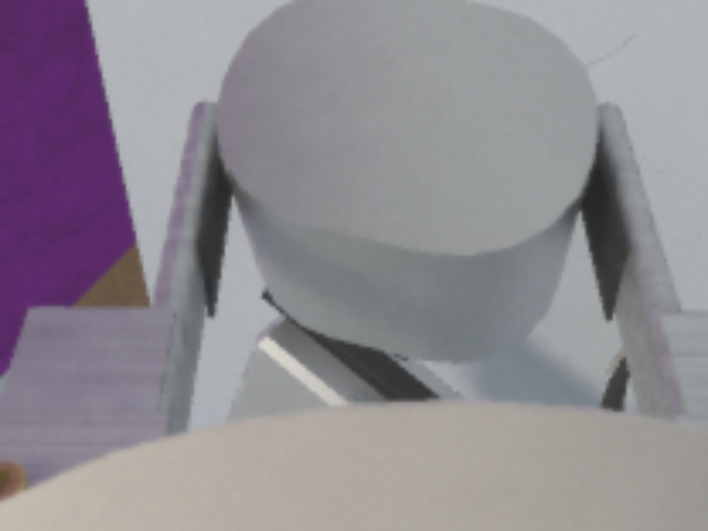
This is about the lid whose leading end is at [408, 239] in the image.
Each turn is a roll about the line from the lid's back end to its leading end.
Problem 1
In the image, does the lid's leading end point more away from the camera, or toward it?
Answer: away
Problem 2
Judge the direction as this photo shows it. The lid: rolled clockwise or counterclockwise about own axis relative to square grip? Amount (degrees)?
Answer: 15 deg clockwise
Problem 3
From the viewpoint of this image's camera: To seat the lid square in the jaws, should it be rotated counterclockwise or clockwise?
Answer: counterclockwise
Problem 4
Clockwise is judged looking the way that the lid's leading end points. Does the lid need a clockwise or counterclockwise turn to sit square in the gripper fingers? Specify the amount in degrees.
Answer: 15 deg counterclockwise
